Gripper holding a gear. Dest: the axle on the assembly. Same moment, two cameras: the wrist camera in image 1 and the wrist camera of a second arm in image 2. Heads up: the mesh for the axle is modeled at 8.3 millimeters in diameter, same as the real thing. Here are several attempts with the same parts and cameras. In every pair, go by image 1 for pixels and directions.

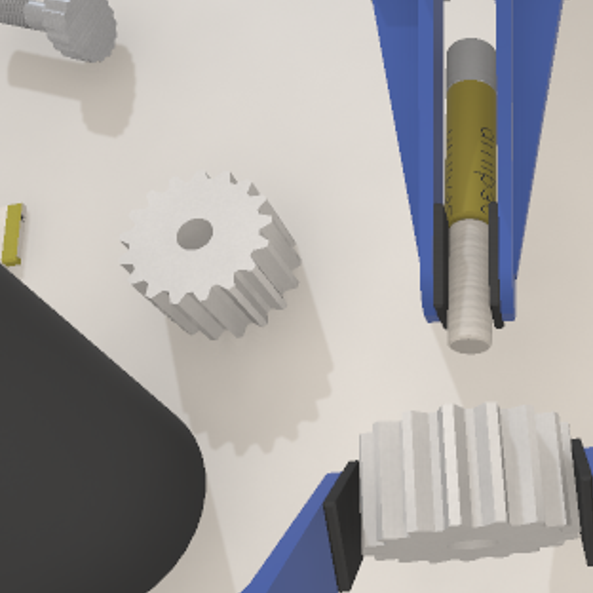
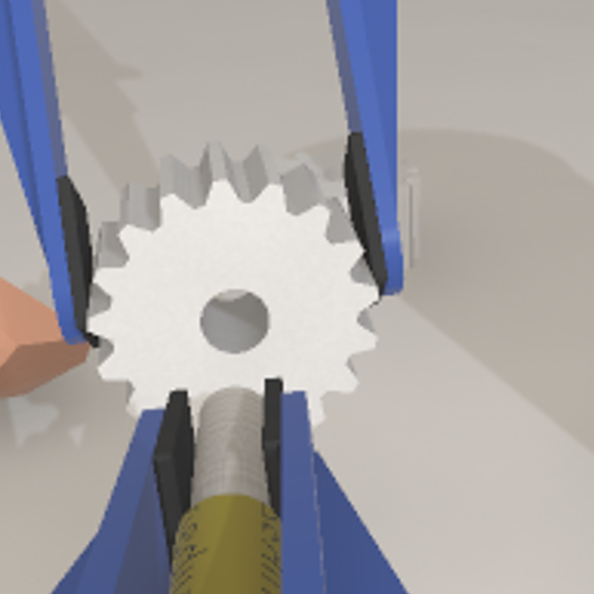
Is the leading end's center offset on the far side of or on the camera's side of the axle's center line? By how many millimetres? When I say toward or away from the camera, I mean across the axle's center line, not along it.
camera's side, 4 mm

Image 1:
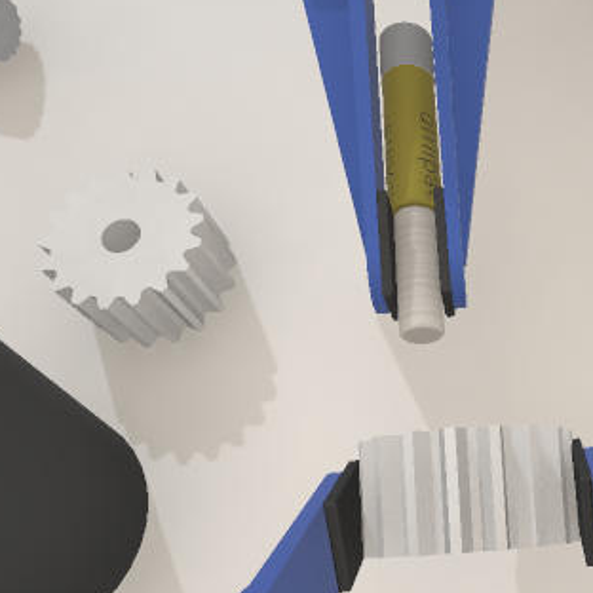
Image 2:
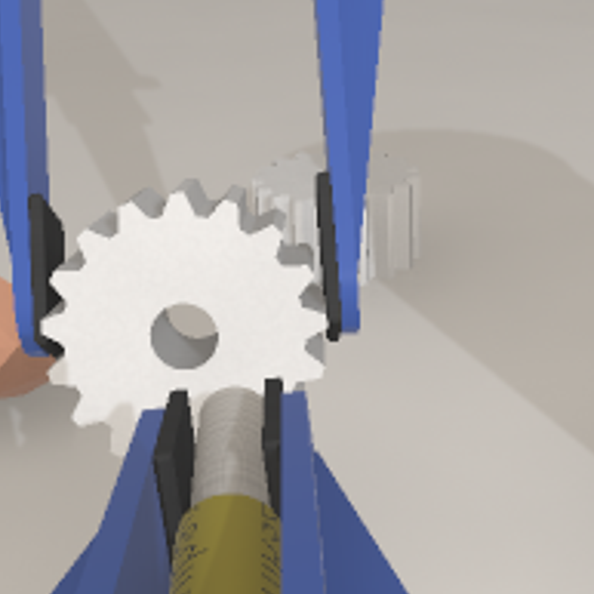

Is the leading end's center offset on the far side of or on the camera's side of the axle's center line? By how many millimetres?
camera's side, 2 mm
